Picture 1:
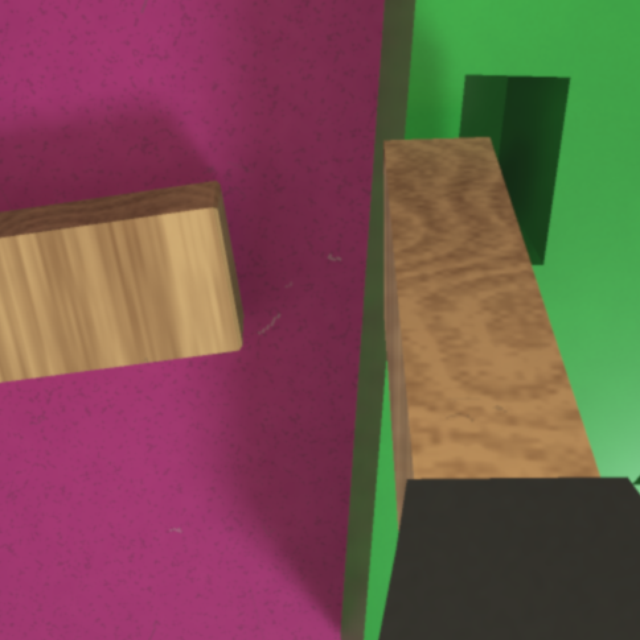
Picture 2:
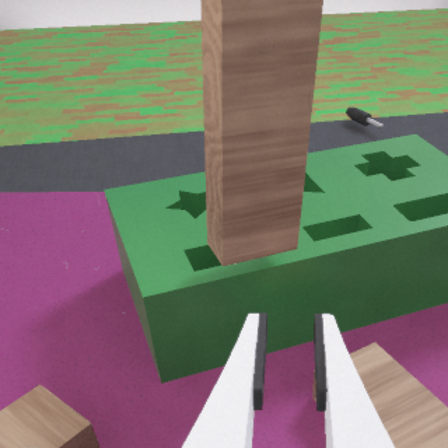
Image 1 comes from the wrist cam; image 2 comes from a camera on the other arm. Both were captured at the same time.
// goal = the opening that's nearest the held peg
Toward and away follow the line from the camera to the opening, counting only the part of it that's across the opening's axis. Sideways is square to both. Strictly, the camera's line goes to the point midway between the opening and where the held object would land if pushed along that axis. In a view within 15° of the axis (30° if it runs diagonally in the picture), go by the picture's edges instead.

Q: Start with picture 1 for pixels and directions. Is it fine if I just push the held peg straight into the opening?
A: Not yet. Tilt the held peg's rear end 4.2 degrees right, pivoting on its tip. Twist it 4.5 degrees clockwise, as seen from its rear end. Shift the held peg 15.0 mm right and 0.9 mm towards the camera. Then slide it straight in.
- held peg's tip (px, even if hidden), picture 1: (434, 231)
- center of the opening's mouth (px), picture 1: (505, 173)
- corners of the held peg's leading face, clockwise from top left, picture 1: (388, 143), (483, 140), (477, 312), (388, 314)
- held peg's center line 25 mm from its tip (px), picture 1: (445, 299)
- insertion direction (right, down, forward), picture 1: [0.01, -0.44, 0.90]
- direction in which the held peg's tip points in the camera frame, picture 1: [0.06, -0.49, 0.87]
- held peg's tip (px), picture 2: (252, 247)
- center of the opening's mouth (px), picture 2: (226, 252)
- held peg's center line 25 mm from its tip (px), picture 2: (254, 194)
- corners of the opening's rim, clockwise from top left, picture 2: (183, 250), (255, 234), (269, 254), (194, 271)
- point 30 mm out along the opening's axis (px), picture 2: (221, 189)
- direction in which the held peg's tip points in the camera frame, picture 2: [-0.07, 0.72, 0.69]
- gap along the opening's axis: 8.2 mm
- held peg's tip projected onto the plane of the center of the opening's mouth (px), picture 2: (253, 263)
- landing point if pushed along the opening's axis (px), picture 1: (428, 214)
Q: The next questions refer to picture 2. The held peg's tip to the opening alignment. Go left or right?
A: left
